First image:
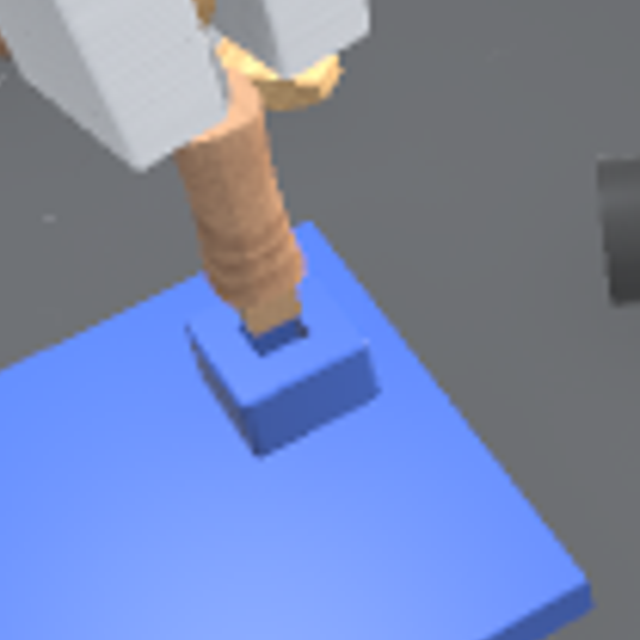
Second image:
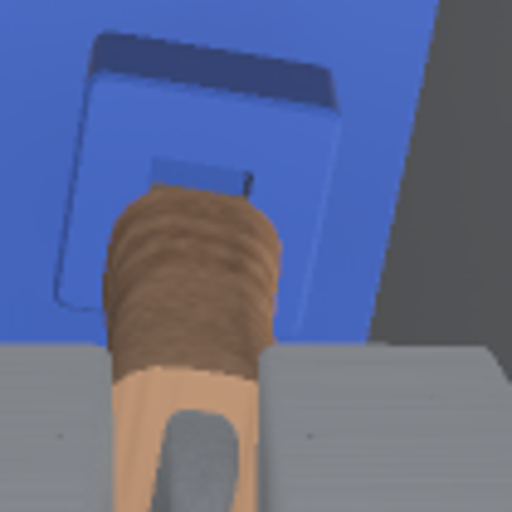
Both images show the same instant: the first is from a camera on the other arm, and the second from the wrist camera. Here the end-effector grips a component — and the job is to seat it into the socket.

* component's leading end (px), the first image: (267, 309)
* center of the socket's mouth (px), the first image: (274, 330)
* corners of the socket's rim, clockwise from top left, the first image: (236, 326), (287, 300), (312, 334), (261, 361)
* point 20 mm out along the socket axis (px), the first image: (235, 198)
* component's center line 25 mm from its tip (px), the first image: (217, 138)
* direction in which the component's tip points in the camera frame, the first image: [0.06, 0.71, 0.70]
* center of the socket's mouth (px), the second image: (195, 211)
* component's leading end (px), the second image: (192, 233)
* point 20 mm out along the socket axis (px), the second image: (192, 349)
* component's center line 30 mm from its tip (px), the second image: (188, 469)
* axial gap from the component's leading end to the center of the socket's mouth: 3.5 mm
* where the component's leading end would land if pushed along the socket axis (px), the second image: (192, 212)
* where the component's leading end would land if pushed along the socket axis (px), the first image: (273, 331)
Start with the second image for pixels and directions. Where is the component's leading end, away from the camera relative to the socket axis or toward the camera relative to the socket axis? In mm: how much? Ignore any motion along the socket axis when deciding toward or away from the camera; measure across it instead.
0.0 mm
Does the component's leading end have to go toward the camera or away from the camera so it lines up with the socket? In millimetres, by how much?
0.0 mm
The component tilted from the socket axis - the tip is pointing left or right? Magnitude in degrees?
0°
